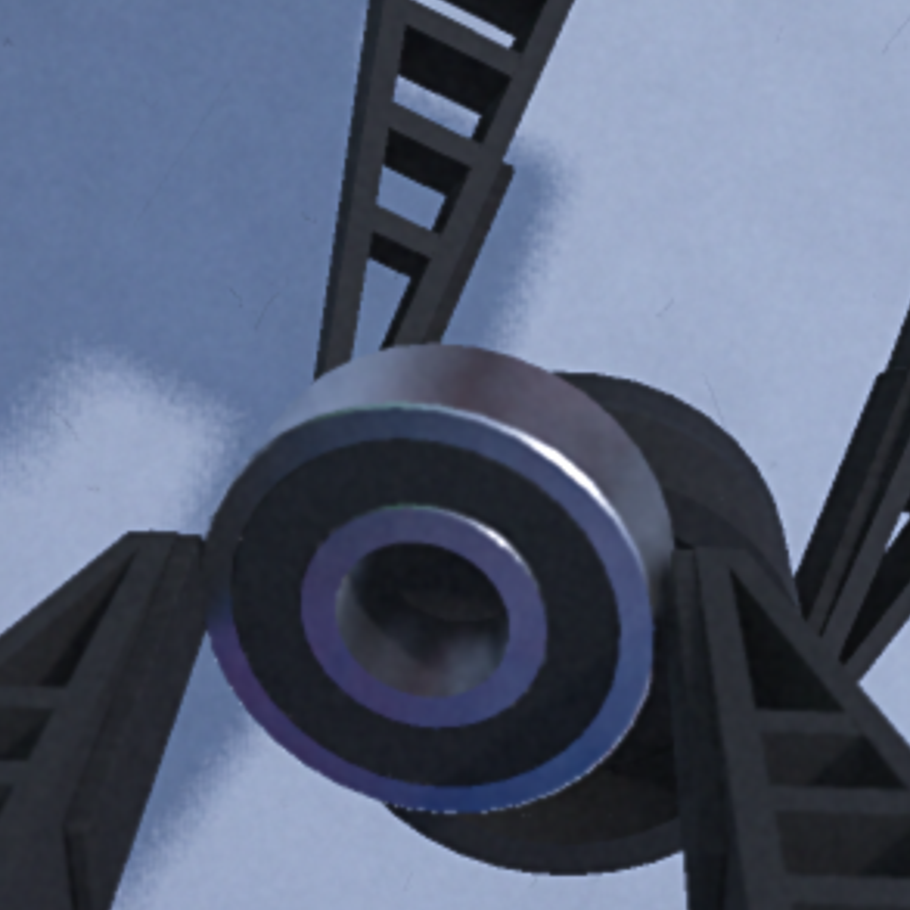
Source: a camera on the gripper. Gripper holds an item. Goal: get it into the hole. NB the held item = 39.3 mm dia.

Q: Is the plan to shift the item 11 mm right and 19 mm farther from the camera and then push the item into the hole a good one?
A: Not yet. Swing the item's tail end 9 degrees right, pivoting on its leading end. Then make that move, and push it straight in.
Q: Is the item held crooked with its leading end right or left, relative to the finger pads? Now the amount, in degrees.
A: Right, 9 degrees
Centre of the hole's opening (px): [565, 685]
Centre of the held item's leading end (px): [456, 549]
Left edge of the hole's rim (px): [365, 673]
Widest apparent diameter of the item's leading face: 438 px
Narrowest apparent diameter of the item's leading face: 375 px
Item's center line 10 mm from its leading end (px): [430, 603]
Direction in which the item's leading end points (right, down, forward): [0.19, -0.45, 0.87]
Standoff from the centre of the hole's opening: 8 mm
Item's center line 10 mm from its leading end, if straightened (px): [449, 606]
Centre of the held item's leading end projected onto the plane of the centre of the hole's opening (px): [461, 507]
